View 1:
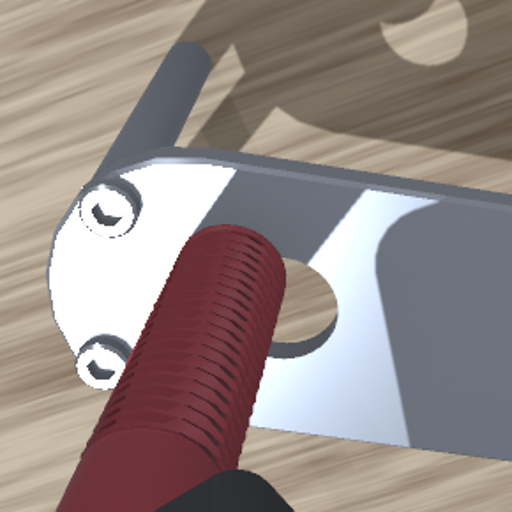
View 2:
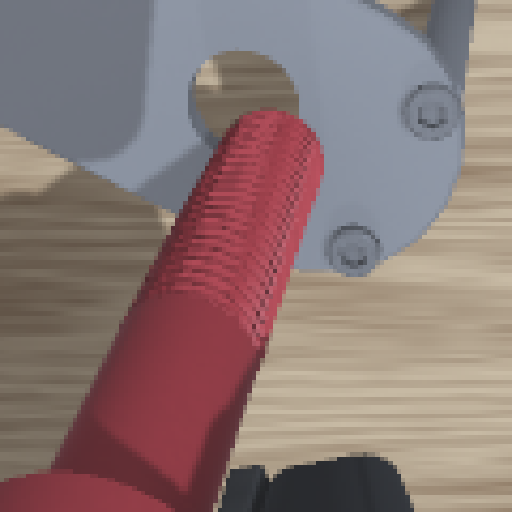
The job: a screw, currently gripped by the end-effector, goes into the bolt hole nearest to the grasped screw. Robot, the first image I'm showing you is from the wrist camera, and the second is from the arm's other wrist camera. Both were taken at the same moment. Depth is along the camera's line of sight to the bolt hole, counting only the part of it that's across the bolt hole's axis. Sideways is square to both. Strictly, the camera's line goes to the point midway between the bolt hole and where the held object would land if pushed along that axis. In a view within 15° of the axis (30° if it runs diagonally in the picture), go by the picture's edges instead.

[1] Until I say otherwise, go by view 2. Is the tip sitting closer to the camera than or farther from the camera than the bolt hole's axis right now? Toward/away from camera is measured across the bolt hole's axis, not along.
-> farther
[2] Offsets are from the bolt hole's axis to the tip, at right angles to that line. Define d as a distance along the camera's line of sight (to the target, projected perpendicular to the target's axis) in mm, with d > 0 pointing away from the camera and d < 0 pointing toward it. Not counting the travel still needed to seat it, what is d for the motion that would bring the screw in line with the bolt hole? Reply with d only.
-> -2.8
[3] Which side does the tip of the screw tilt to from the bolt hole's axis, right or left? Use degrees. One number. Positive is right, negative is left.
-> -1
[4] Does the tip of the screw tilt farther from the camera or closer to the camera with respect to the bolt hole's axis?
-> closer
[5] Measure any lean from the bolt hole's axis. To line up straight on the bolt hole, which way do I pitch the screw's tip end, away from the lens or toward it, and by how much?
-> Away from the lens, 2°
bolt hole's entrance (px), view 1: [280, 309]
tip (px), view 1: [232, 273]
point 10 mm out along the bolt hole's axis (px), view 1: [266, 368]
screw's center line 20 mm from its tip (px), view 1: [188, 391]
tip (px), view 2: [272, 157]
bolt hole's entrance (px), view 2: [242, 105]
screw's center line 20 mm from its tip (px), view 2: [225, 264]
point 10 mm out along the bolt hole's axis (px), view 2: [217, 145]
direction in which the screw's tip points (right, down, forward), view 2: [0.00, -0.48, 0.88]
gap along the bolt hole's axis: 0.3 mm
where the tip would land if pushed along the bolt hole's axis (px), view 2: [272, 156]
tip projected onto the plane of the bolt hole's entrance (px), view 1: [232, 272]
